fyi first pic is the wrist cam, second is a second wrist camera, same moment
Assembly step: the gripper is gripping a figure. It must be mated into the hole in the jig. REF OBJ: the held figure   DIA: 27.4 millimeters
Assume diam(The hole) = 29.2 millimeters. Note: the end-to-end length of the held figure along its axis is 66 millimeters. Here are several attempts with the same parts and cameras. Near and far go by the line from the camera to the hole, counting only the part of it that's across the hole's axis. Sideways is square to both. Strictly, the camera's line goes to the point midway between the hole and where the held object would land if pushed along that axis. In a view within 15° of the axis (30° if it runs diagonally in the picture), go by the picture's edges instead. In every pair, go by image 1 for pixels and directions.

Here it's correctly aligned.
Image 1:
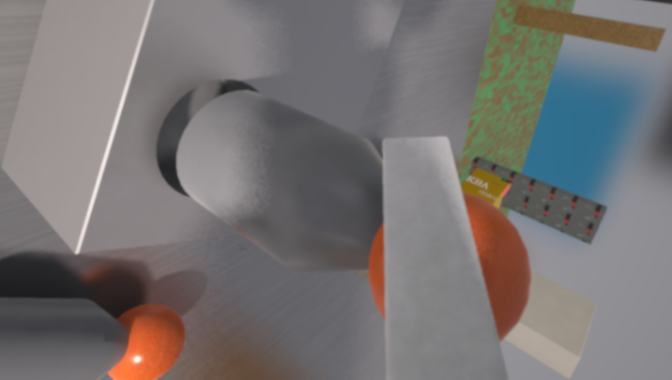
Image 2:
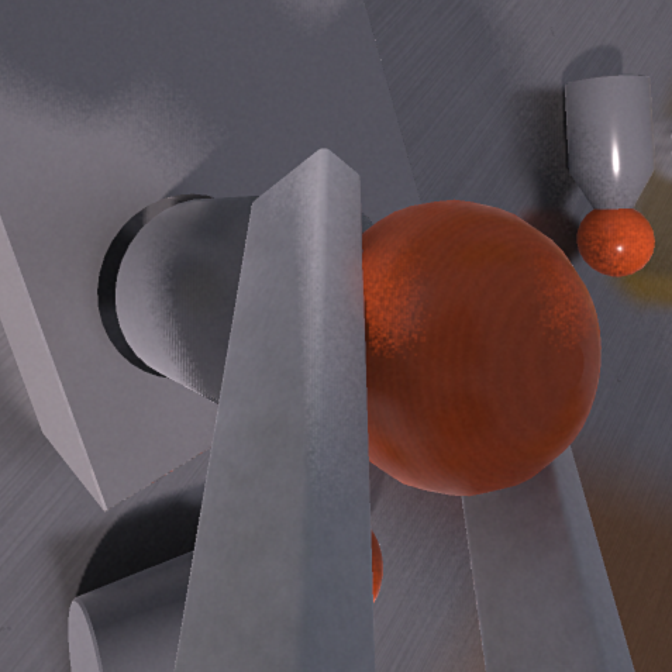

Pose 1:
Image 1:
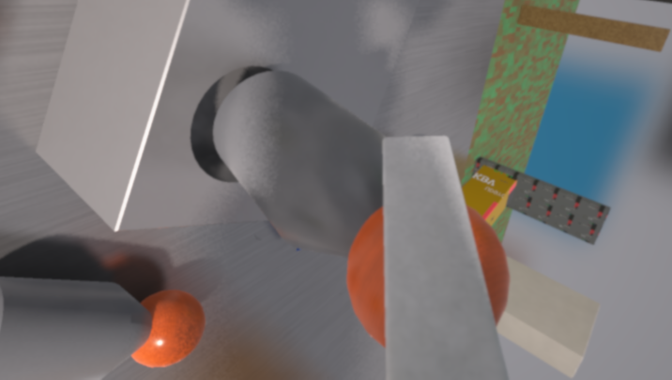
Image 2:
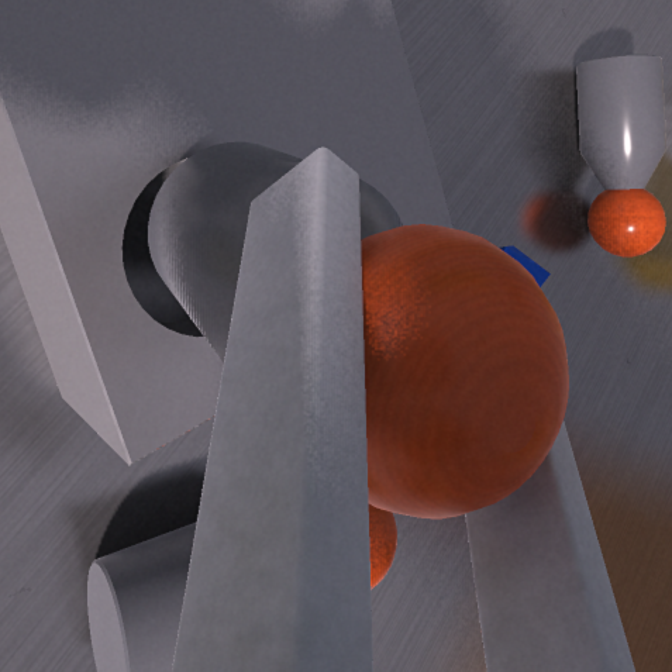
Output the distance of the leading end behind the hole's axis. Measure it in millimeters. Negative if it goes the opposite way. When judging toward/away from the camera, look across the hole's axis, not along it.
3
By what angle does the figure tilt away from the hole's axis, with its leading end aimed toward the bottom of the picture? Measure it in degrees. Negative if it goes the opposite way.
-11
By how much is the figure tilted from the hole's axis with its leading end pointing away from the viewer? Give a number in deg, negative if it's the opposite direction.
8
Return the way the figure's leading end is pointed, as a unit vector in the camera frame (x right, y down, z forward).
[-0.62, -0.47, 0.62]
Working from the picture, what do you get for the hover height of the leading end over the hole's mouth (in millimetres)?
3 mm
